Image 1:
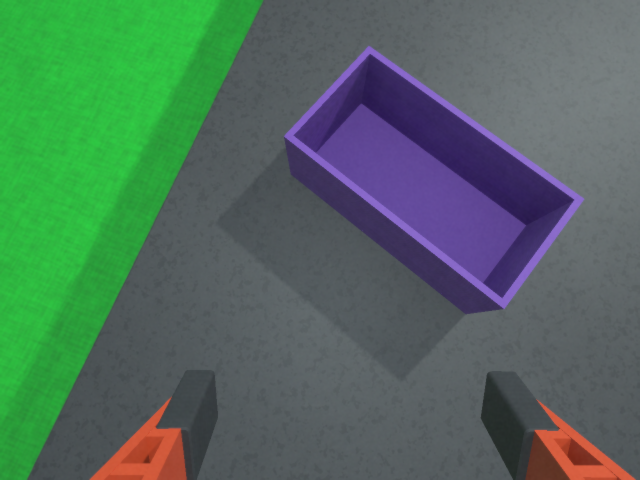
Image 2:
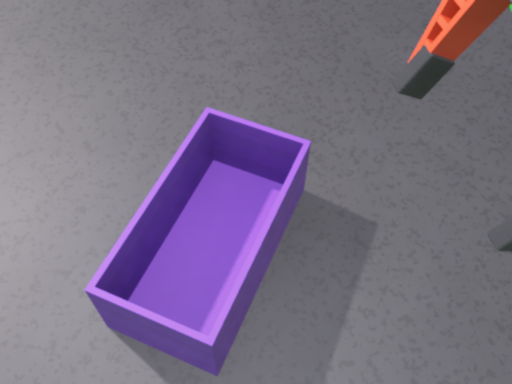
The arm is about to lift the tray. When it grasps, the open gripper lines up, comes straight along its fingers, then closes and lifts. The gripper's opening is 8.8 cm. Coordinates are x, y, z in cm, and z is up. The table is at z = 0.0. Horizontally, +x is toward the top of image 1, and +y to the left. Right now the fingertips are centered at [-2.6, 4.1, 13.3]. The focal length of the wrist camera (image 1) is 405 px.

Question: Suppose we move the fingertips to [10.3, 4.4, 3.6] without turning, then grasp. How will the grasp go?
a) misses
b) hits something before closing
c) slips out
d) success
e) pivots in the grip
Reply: d

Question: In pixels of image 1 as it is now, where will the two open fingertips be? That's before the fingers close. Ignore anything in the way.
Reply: [260, 157] and [398, 158]
